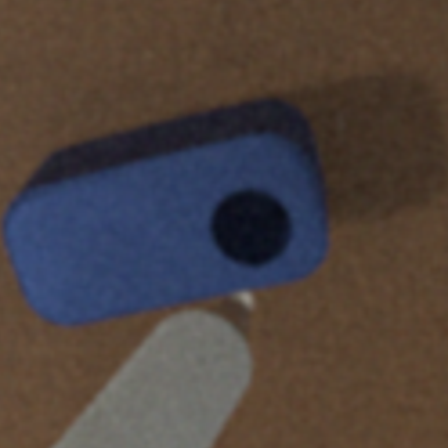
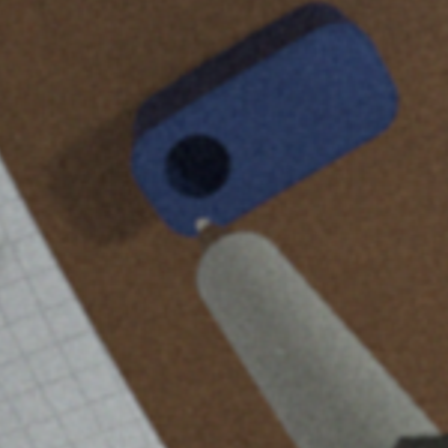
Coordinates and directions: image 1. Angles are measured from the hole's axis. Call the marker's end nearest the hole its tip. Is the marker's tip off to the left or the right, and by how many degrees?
The right, 12°
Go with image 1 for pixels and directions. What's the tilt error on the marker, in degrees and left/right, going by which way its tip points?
12° right
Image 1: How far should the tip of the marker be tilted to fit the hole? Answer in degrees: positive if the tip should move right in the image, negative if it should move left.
-12°
